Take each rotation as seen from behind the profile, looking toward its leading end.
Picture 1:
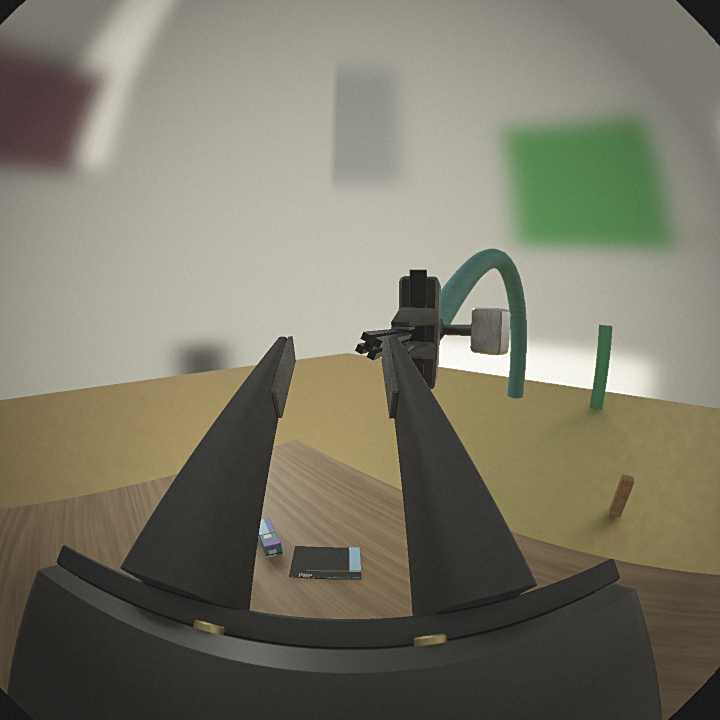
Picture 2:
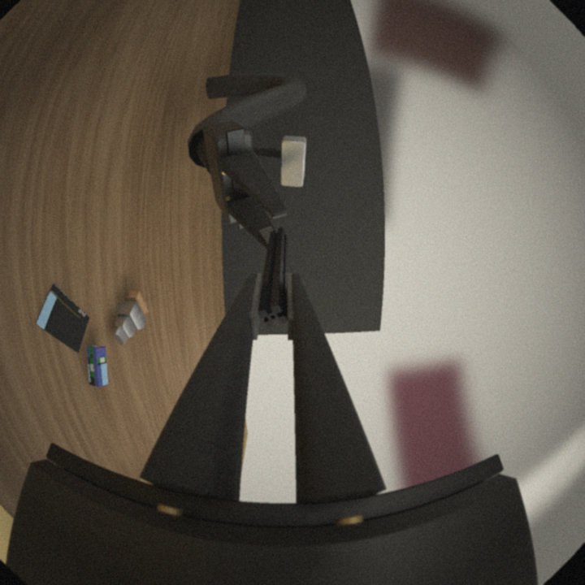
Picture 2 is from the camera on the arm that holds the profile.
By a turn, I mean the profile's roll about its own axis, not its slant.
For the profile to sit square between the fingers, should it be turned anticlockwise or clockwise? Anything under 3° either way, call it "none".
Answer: clockwise
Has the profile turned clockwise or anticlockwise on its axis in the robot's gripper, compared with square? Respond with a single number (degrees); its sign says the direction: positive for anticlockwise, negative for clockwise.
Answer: 24
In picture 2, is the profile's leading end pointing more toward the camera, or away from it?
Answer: away
